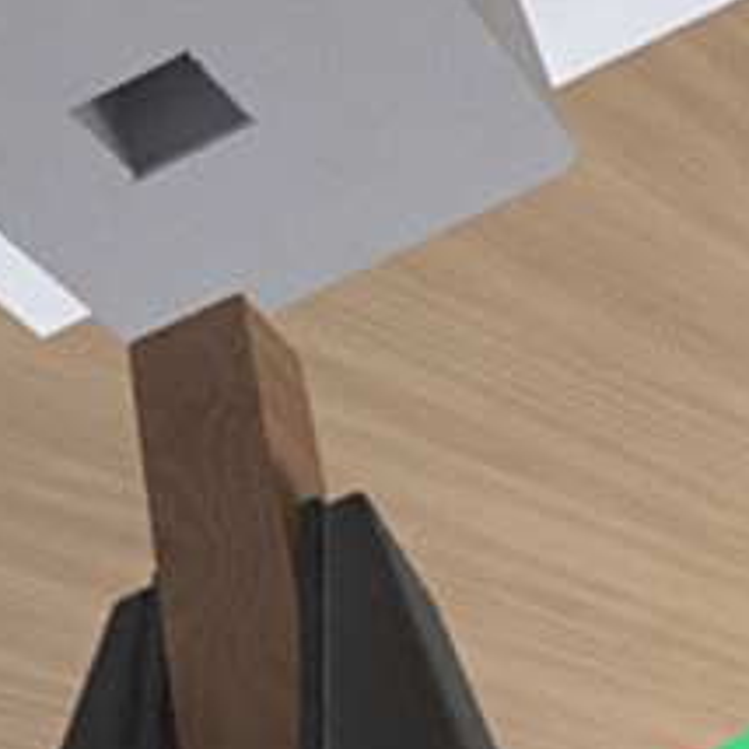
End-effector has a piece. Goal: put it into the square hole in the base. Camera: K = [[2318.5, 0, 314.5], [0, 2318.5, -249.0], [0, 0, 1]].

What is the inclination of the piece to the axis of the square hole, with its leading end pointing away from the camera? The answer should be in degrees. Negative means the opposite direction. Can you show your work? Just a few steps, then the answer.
If it were straight, the piece would be seen about 57° from end-on
It's seen about 53° from end-on
Its rear end leans 57 - 53 = 4° closer to the camera, so its leading end points farther from the camera
=> 4
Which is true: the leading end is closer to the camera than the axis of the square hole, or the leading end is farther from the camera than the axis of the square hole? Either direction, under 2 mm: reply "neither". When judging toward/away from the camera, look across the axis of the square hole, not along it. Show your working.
Leading end at [213, 344], square hole at [160, 117]
Gap along the axis ≈ 21.0 mm
Pushed straight in, it lands at [166, 124]
Its miss has a component of 7.3 px farther from the camera
Scale that way ≈ 7.77 px/mm
Offset = 7.3 / 7.77 = 0.9 mm
=> neither
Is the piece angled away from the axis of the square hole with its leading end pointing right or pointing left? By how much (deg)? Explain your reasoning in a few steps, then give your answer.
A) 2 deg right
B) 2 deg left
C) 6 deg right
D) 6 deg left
Leading end at [213, 344]
30 mm back along its center line: [276, 726]
If it were straight, that would be at [297, 737]
The difference has a component of 18.4 px left
At about 15.62 px/mm, that's 18.4 / 15.62 = 1.2 mm
Its rear end leans asin(1.2 / 30) = 2° that way, so its leading end points right
=> A
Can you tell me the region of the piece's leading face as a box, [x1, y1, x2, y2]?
[134, 292, 290, 395]
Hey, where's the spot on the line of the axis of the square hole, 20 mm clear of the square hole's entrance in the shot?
[205, 327]
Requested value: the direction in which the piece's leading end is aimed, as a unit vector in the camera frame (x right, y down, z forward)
[-0.17, -0.62, 0.77]
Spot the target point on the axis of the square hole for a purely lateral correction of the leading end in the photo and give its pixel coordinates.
[207, 339]
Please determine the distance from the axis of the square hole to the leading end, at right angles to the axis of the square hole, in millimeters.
1.0 mm
